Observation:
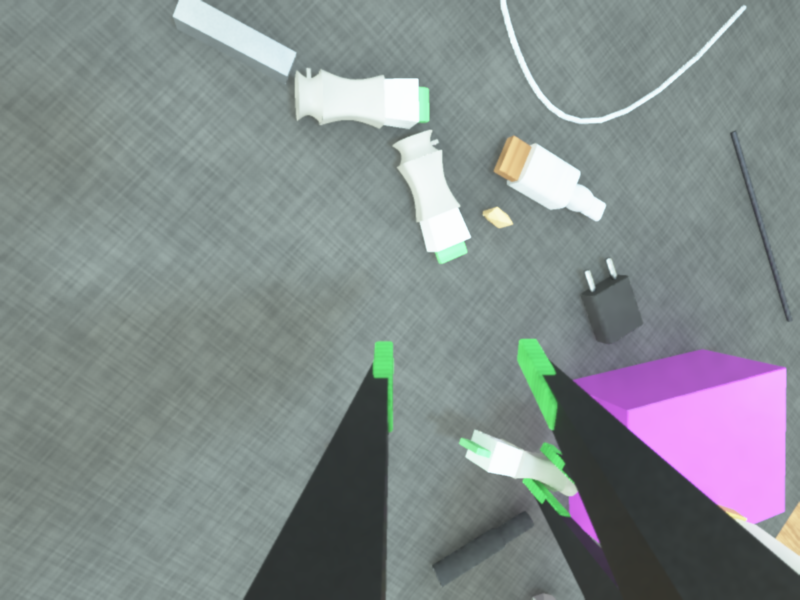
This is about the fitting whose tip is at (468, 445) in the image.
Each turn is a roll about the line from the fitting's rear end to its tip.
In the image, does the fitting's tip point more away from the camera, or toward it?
toward
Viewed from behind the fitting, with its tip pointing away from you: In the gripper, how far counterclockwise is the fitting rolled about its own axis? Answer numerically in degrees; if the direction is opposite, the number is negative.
-15.0
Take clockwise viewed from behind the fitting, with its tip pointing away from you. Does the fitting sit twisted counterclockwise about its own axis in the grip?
no
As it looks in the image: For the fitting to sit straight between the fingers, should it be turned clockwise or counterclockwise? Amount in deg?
15.0 degrees clockwise
